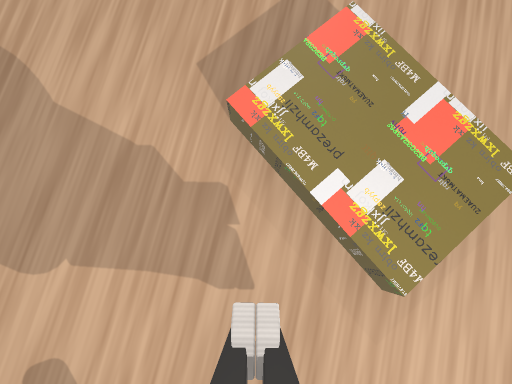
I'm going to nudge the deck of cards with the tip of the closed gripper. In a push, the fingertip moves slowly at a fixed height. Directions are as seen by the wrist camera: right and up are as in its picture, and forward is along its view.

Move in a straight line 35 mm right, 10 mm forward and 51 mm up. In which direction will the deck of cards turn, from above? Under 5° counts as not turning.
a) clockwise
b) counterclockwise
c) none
c
